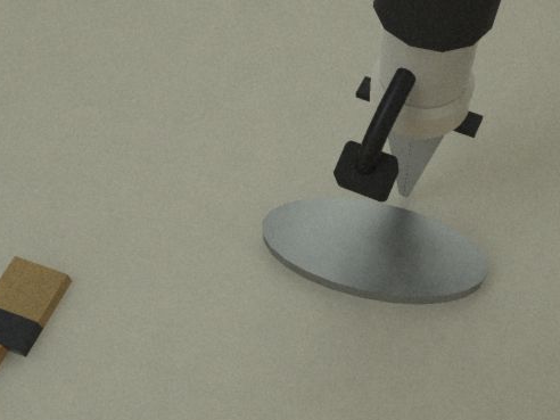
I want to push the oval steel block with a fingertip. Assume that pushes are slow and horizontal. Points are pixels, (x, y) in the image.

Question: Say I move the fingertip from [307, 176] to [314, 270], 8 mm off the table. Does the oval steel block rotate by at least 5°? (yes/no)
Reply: yes
